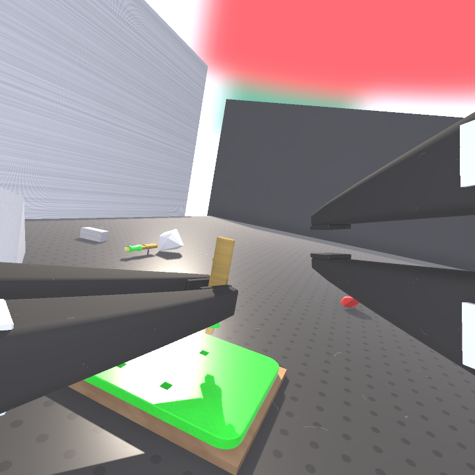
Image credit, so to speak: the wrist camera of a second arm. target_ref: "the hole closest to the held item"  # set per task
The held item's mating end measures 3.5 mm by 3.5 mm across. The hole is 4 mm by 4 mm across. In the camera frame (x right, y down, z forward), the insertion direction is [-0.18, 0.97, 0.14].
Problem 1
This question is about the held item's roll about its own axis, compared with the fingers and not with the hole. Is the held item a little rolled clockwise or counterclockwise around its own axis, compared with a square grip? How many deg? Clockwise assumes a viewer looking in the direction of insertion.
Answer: Hard to tell from this view: probably between 6° clockwise and 63° counterclockwise. A closer look or another angle would help.
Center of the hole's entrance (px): [204, 352]
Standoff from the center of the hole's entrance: 11.9 mm
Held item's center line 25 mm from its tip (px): [217, 288]
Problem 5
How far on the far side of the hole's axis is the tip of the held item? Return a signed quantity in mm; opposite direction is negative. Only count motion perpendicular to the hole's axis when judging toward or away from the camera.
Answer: -0.4
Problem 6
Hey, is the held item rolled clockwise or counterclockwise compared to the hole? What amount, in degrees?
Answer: Unclear from this view: probably between 15° clockwise and 54° counterclockwise. I'd look again from closer, or from another side.
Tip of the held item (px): [209, 333]
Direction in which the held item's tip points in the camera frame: [-0.18, 0.97, 0.14]
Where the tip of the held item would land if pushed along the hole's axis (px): [205, 353]
